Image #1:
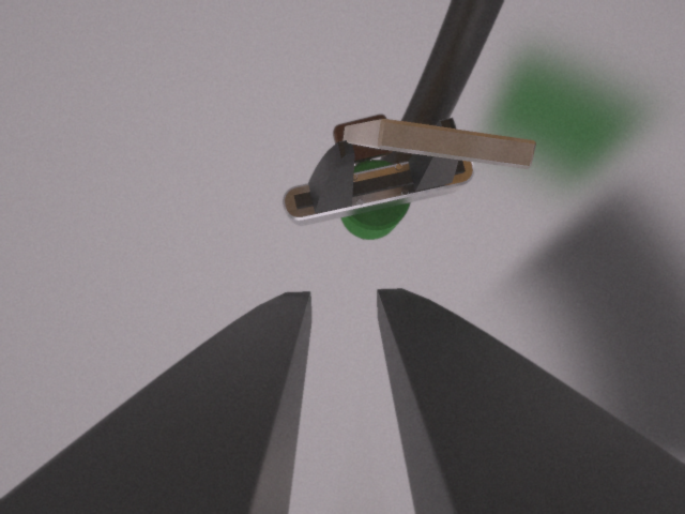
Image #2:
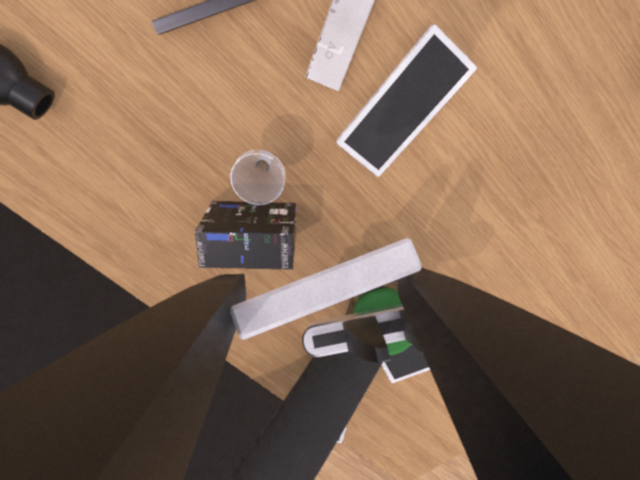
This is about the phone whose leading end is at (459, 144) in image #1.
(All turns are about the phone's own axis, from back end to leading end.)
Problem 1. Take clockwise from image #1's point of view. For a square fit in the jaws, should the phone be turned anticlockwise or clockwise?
Anticlockwise

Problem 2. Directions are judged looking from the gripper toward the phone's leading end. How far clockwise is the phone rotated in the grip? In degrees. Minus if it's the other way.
-19

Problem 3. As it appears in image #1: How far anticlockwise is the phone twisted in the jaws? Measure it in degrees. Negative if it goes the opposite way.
-19

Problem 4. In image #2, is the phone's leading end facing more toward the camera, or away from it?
Away

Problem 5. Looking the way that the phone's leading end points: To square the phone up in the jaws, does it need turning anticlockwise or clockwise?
Clockwise
